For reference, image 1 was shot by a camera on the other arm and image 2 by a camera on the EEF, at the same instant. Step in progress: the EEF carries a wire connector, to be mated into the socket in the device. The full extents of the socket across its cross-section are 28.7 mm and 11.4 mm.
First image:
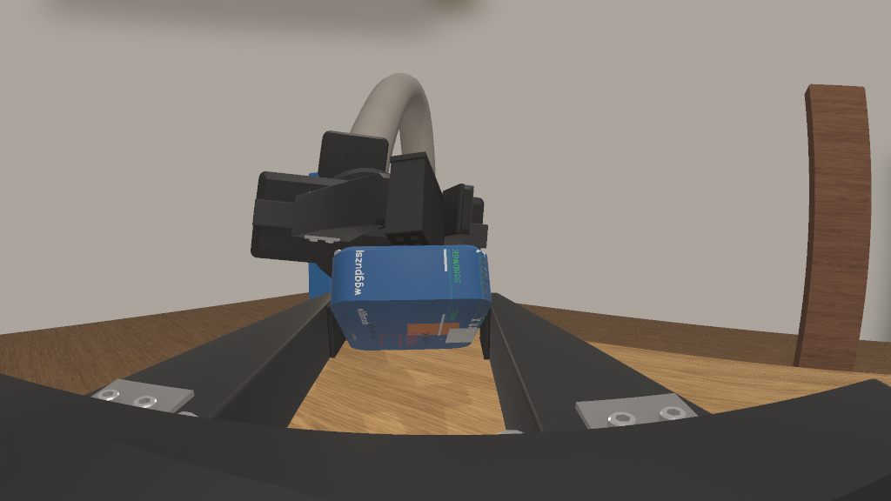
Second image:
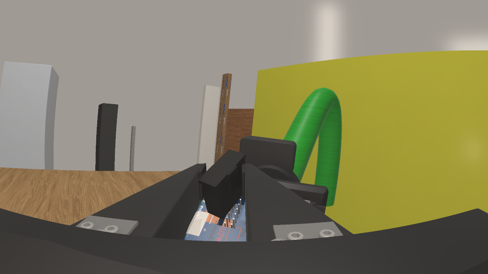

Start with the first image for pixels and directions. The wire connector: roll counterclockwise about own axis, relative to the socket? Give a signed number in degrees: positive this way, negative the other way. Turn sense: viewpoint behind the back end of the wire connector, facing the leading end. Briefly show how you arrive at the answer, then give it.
Across its leading end, its midline runs from (399, 256) to (433, 253)
Matched to the socket, that would run from (398, 254) to (434, 255)
So it's rolled about 17° clockwise
Answer: -17

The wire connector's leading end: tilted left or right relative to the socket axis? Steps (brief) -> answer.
Leading end at (416, 255)
20 mm back along its center line: (419, 200)
If it were straight, that would be at (415, 198)
The difference has a component of 4.0 px right
At about 3.08 px/mm, that's 4.0 / 3.08 = 1.3 mm
Its back end leans asin(1.3 / 20) = 4° that way, so its leading end points left
Answer: left

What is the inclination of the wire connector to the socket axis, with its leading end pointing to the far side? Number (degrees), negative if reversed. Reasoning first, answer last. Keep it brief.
Leading end at (416, 255)
20 mm back along its center line: (419, 200)
If it were straight, that would be at (415, 198)
The difference has a component of 1.0 px to the far side
At about 1.62 px/mm, that's 1.0 / 1.62 = 0.6 mm
Its back end leans asin(0.6 / 20) = 2° that way, so its leading end points to the near side
Answer: -2

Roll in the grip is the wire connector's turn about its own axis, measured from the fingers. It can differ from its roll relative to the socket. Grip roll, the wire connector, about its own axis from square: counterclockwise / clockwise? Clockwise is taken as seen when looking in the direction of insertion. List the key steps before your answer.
Across its leading end, its midline runs from (399, 256) to (433, 253)
Square in the fingers, that would run from (398, 252) to (433, 257)
So it's rolled about 31° clockwise
Answer: clockwise

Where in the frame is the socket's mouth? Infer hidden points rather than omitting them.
(405, 272)

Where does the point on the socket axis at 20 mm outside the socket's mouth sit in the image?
(405, 215)

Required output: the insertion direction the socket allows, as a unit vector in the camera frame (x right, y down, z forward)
[0.05, 0.90, -0.43]

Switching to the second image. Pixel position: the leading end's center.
(228, 200)

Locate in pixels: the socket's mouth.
(232, 209)

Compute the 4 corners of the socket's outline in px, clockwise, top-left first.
(230, 191), (247, 194), (235, 228), (216, 224)

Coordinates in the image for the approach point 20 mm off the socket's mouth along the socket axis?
(231, 186)

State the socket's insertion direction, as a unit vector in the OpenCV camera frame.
[0.00, 0.84, 0.54]

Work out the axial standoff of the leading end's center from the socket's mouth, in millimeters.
5.0 mm

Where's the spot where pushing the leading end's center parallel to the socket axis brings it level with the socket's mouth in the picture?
(228, 205)

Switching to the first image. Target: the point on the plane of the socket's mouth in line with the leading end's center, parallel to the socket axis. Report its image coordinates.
(416, 270)
